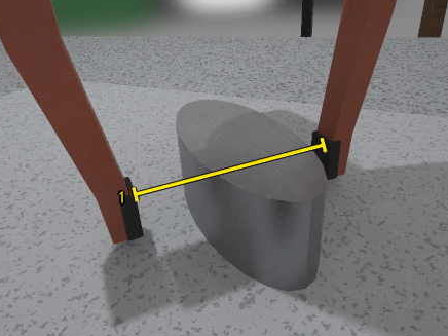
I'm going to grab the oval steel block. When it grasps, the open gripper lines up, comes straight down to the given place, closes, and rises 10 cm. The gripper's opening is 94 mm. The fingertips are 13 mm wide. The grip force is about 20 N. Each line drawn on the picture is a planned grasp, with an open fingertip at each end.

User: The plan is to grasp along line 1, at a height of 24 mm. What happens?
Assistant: It's held firmly, and lifts cleanly.
